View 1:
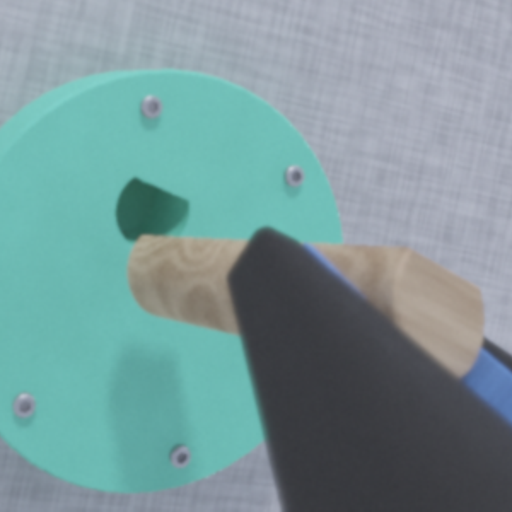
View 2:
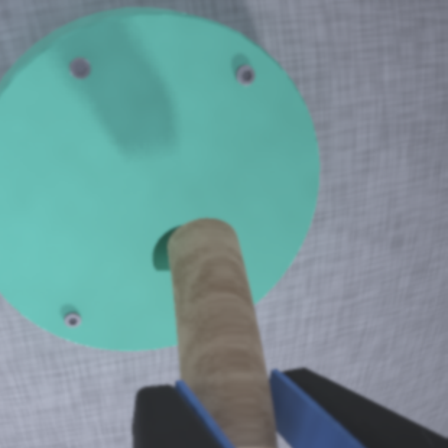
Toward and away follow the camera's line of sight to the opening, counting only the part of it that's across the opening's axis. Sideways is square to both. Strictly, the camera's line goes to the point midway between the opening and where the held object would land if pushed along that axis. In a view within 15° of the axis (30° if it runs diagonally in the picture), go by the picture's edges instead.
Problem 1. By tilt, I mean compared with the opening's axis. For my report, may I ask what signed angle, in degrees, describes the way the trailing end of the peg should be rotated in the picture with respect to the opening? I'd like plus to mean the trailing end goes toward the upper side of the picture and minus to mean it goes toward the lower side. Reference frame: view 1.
-16.3°
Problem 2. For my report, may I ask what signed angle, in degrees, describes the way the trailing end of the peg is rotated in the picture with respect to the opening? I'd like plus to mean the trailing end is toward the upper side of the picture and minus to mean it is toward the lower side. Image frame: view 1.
+16.3°
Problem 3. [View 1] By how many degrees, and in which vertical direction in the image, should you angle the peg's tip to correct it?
16.3° up
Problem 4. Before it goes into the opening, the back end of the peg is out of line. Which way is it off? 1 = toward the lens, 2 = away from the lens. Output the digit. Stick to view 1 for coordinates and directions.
2
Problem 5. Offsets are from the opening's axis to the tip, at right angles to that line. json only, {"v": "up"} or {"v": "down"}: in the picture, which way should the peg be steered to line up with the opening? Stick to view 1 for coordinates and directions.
{"v": "up"}
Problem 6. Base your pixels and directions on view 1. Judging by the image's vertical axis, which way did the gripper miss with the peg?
Down
